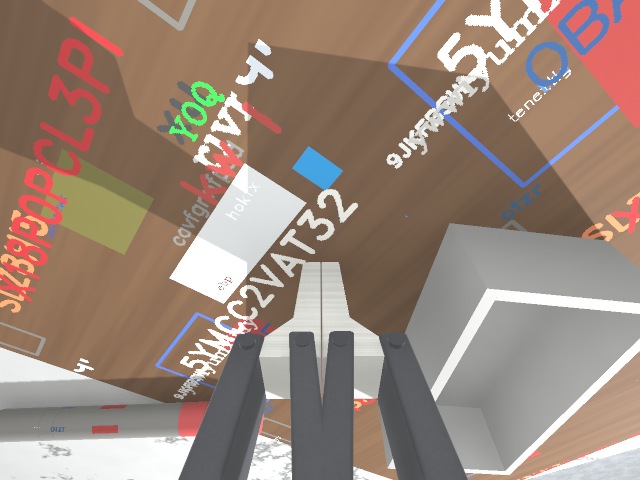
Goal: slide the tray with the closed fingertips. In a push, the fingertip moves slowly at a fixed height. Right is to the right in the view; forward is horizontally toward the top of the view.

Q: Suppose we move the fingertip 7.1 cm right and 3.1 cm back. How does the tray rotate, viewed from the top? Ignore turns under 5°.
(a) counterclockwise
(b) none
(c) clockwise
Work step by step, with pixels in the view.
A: The push goes from (321, 283) to (486, 335).
In the view, it goes mostly right.
The center of mass is at (480, 359). Projected to the push's height, it's at (473, 344).
The push's line passes above the center of mass.
Pushing right, above the center of mass, turns it clockwise.
Answer: c
